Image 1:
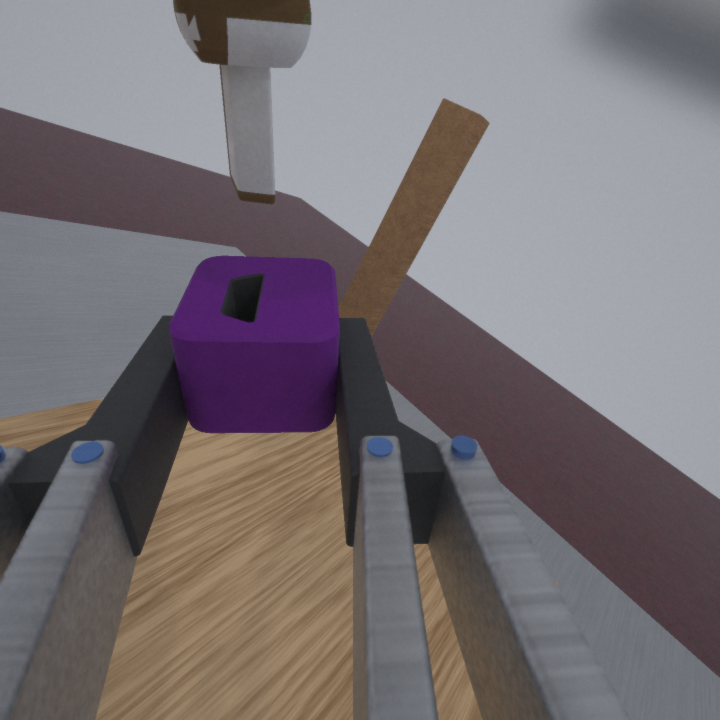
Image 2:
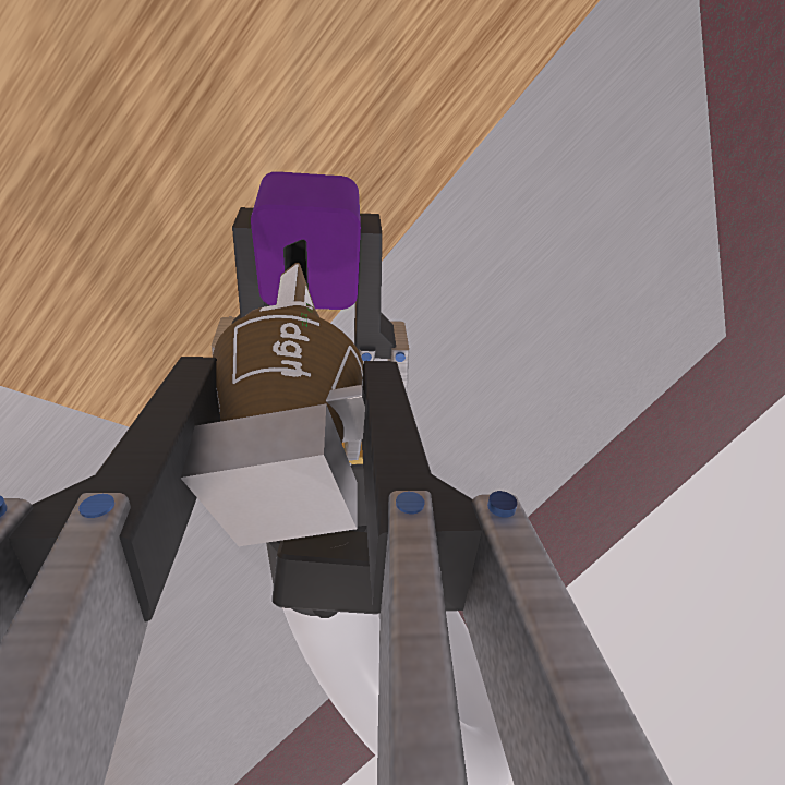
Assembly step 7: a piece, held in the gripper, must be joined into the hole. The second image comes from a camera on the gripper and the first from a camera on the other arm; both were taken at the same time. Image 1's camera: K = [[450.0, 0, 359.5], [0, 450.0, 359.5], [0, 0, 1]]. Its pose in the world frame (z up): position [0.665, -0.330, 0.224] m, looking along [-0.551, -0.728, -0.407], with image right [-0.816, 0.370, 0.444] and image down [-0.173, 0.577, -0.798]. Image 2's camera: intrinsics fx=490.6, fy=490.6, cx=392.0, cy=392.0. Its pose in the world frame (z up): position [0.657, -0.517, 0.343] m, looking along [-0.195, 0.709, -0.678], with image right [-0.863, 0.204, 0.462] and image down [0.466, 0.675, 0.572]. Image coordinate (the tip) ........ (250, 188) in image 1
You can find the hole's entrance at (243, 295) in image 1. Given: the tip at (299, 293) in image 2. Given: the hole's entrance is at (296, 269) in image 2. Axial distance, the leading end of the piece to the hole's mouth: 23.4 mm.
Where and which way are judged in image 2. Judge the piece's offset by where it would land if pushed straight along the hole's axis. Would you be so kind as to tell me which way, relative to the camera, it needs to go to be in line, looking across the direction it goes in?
Away from the camera

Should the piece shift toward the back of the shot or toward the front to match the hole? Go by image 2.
Toward the back
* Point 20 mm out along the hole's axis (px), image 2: (292, 301)
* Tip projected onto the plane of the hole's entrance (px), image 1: (257, 284)
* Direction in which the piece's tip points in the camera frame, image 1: [-0.07, 0.80, 0.60]

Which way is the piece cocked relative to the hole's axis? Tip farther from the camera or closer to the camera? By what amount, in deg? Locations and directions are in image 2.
0°

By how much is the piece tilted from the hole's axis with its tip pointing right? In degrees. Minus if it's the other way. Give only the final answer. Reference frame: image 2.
0
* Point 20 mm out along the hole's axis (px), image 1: (235, 212)
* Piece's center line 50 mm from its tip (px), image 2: (287, 407)
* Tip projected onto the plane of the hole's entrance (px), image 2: (303, 255)

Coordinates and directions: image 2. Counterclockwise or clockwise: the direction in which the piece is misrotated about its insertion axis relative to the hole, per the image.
counterclockwise

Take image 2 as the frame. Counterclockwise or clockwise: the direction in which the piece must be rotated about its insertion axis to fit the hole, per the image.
clockwise
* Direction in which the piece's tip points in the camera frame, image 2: [-0.07, -0.71, 0.70]

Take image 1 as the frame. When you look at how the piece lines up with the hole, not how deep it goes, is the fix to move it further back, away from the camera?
No

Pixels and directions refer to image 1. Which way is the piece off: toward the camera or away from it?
Away from the camera, 5.2 mm.
